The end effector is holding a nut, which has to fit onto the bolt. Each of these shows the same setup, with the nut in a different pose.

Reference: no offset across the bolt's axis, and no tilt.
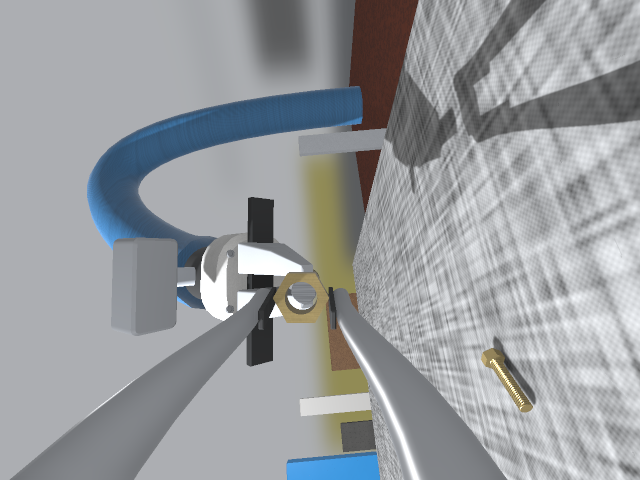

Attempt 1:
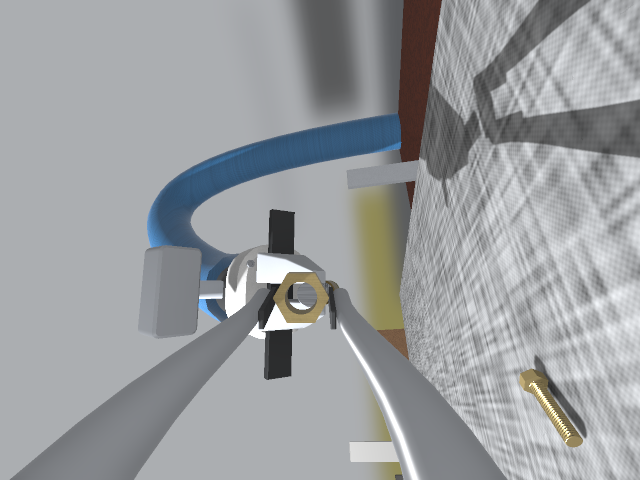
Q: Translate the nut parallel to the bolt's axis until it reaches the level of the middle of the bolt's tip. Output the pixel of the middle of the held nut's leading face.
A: (306, 294)

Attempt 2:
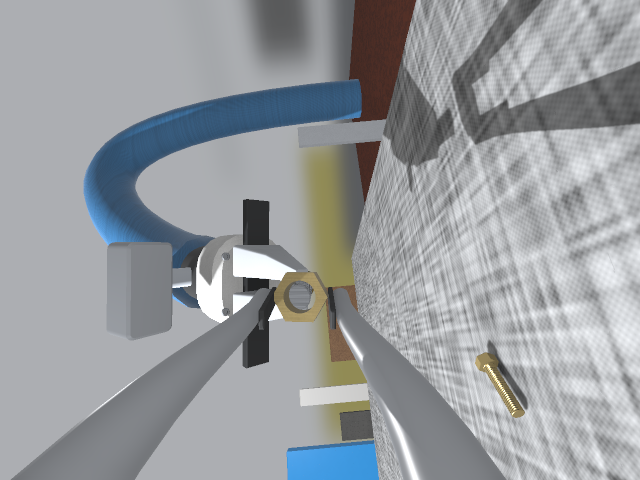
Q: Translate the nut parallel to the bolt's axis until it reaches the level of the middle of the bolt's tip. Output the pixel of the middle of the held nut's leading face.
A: (304, 290)
